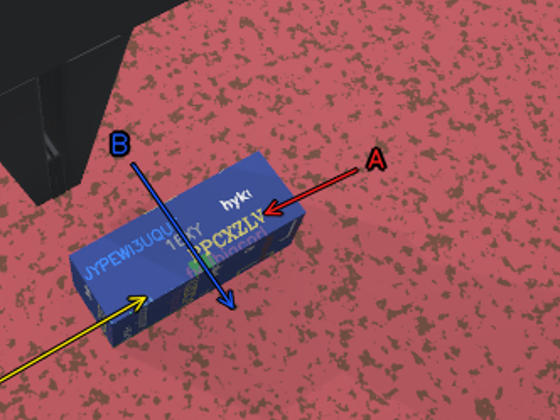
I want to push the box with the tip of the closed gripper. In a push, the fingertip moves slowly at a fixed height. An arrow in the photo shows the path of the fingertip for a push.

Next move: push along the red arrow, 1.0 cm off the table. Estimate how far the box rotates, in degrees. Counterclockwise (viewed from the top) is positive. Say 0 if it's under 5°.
0

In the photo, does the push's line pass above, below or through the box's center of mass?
Through it

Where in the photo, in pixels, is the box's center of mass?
[185, 249]

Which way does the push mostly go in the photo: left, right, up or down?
left

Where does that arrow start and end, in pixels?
From [356, 170] to [265, 213]
